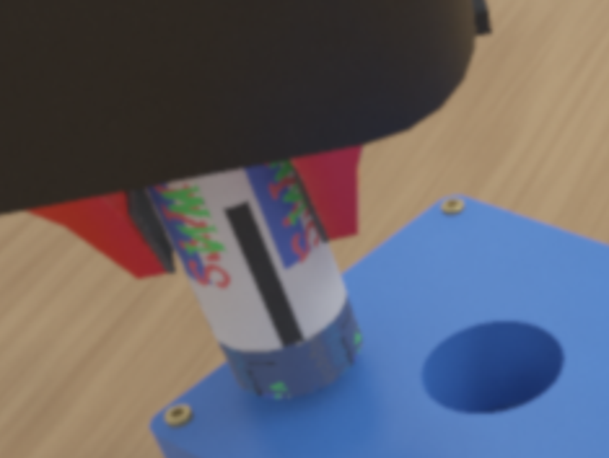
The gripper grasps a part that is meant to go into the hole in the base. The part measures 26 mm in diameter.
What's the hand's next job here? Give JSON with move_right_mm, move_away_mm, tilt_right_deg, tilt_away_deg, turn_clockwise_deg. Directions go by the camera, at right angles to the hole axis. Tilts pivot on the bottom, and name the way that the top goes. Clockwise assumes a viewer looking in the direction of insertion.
{"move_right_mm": 35.7, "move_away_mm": -15.2, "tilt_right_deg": 2, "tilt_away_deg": 0, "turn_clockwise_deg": 0}
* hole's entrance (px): (492, 365)
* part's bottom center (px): (298, 355)
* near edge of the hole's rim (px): (510, 410)
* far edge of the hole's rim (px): (477, 324)
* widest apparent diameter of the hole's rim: 144 px
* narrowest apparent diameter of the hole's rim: 90 px
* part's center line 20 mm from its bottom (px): (264, 274)
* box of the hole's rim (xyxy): [421, 320, 564, 414]
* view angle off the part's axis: 54°
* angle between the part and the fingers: 25°
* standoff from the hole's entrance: 3.3 mm
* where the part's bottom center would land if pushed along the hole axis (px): (303, 368)
